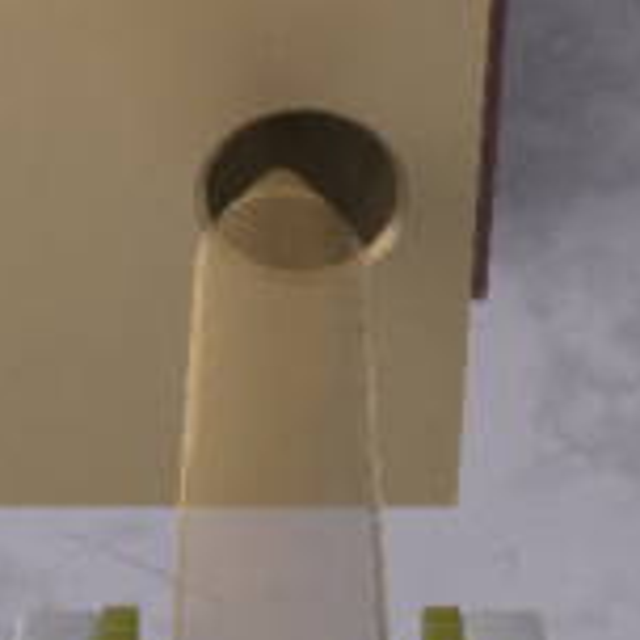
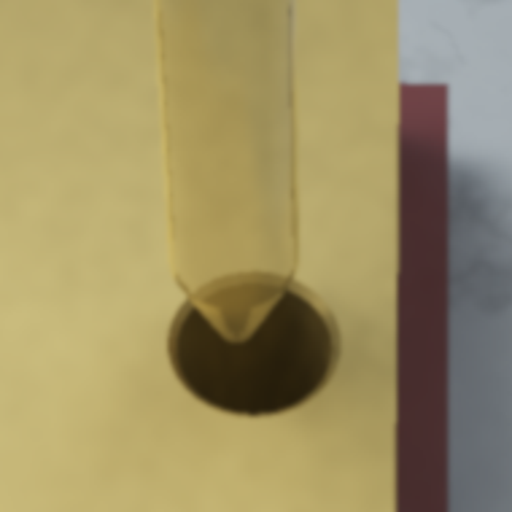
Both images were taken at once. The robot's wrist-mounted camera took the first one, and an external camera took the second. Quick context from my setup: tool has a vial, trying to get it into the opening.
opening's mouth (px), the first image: (302, 199)
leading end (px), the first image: (280, 186)
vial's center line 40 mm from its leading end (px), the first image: (280, 517)
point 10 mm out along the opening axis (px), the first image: (306, 275)
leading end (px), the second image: (236, 329)
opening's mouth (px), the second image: (254, 343)
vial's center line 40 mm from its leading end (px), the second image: (227, 71)
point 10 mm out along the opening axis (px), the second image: (254, 289)
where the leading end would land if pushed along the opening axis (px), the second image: (236, 330)
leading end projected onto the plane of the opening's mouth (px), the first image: (280, 184)
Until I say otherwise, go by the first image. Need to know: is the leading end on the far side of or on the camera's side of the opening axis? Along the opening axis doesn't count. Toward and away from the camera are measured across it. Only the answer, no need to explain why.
camera's side
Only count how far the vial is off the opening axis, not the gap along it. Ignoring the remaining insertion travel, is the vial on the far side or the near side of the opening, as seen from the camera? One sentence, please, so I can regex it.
It is on the near side.
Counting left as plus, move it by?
-1.8 mm
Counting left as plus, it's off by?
1.8 mm
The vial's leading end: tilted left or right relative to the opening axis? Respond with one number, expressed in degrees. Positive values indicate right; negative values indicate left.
1
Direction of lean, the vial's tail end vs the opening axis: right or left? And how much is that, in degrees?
left, 1°
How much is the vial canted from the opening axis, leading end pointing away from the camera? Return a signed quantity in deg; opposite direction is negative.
4
